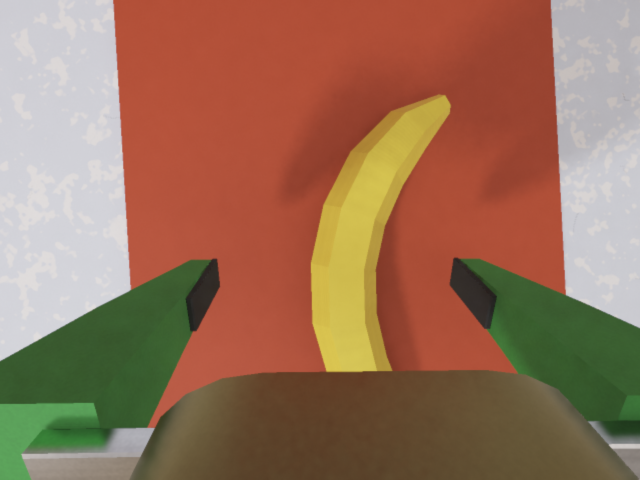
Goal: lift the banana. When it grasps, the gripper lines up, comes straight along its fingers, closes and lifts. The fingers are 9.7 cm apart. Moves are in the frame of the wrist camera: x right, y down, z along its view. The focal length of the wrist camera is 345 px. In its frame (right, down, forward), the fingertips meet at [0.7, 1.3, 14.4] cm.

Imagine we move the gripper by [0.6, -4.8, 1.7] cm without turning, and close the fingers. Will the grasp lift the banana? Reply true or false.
false

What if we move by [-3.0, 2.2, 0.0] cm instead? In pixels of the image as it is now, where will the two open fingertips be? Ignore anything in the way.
[146, 325] and [379, 323]

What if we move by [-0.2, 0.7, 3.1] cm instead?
[233, 280] and [424, 279]

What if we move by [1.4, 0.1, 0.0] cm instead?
[252, 275] and [483, 274]

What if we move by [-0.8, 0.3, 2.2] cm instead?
[216, 275] and [417, 274]

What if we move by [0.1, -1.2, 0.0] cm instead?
[222, 242] and [454, 241]

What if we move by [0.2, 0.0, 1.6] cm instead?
[233, 269] and [441, 268]
